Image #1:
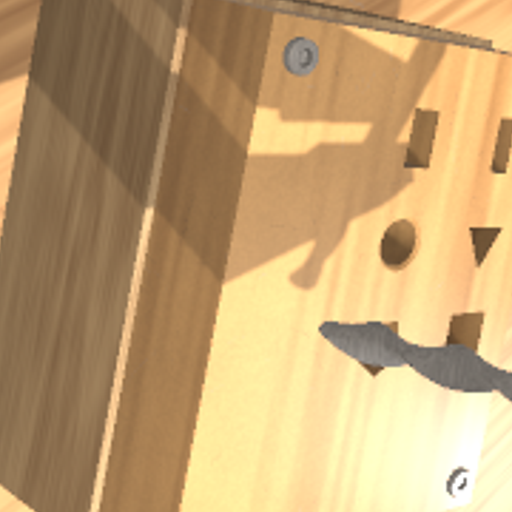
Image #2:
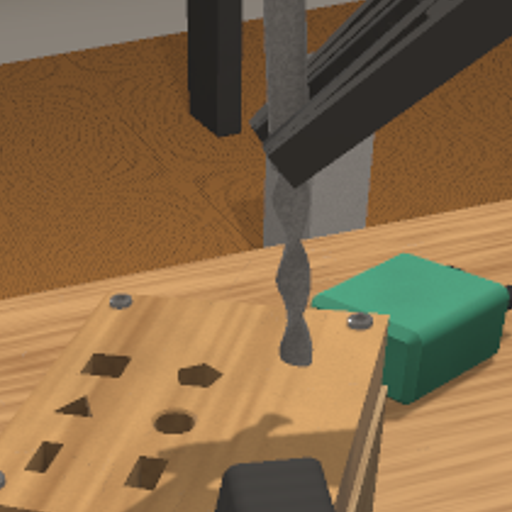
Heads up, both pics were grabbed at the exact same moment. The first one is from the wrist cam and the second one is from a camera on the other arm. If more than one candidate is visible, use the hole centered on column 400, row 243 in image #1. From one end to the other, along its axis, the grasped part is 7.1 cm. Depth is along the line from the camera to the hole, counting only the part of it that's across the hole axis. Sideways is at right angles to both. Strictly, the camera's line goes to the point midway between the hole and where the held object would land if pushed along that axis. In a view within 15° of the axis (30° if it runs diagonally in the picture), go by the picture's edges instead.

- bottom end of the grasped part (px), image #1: [333, 330]
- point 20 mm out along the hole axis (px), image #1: [490, 278]
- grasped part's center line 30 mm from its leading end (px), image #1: [496, 378]
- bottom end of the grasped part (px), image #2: [296, 361]
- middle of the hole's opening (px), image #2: [174, 421]
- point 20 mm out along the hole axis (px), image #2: [171, 331]
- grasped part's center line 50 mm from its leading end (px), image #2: [287, 100]
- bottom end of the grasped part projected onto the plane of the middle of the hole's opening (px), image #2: [293, 407]
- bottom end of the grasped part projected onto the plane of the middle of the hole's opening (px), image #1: [287, 309]
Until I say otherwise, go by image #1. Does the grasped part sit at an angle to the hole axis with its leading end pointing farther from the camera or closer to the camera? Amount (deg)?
closer, 1.2 degrees
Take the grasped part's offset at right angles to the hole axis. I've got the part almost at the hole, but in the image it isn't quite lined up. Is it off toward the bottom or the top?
bottom
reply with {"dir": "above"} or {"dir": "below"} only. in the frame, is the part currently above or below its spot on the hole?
{"dir": "below"}
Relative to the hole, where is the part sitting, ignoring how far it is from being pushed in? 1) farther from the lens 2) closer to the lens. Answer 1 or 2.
2
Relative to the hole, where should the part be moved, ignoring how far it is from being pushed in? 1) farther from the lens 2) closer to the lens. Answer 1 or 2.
1
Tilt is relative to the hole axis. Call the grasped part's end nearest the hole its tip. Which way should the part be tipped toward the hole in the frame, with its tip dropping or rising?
rising
